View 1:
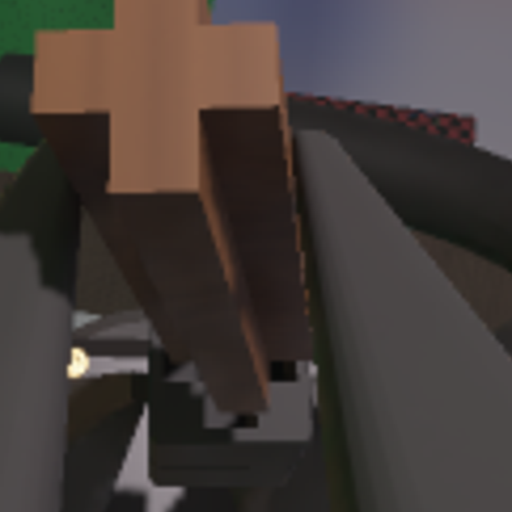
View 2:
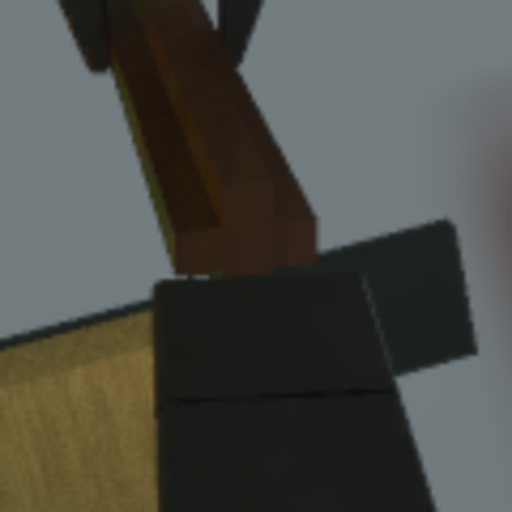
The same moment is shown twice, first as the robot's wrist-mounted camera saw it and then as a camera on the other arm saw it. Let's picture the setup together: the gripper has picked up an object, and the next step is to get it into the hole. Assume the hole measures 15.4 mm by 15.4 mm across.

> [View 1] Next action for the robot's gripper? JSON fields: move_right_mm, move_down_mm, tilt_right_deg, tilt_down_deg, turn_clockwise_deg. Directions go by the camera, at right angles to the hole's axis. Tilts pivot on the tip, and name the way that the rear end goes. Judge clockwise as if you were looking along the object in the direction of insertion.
{"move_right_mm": -0.4, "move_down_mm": -1.6, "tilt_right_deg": 7, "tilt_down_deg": 0, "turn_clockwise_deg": 0}
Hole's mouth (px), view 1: (229, 354)
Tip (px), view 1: (242, 335)
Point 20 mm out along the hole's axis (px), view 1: (238, 315)
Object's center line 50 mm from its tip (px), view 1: (198, 199)
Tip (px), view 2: (246, 248)
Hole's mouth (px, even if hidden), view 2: (258, 364)
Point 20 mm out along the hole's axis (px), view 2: (241, 255)
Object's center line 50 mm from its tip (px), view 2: (171, 68)
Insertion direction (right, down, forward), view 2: [0.09, 0.37, -0.92]
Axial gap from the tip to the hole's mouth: 18.5 mm
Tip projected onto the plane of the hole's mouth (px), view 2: (263, 348)
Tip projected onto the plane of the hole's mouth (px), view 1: (233, 369)
